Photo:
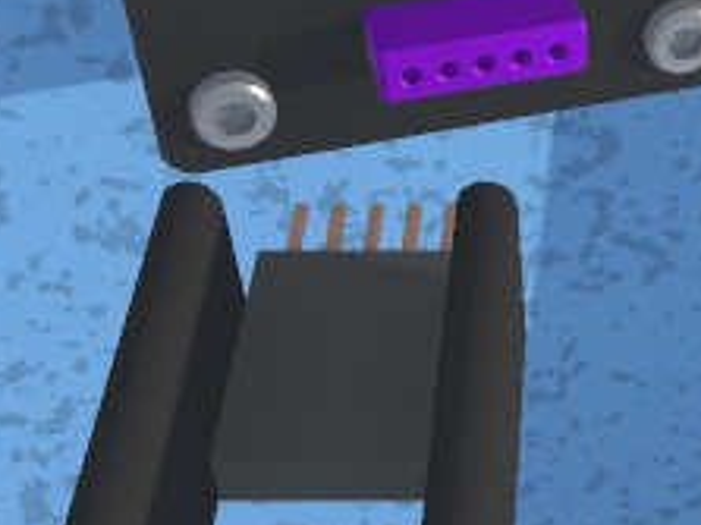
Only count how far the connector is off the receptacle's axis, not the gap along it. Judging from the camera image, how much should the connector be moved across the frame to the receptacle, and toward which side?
10.1 mm toward the right
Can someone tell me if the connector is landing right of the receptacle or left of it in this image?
It's landing left of it.
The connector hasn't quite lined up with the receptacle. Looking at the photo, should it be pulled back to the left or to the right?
It should be pulled back to the right.
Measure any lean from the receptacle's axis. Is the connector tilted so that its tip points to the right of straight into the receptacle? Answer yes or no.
yes
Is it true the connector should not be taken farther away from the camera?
Yes
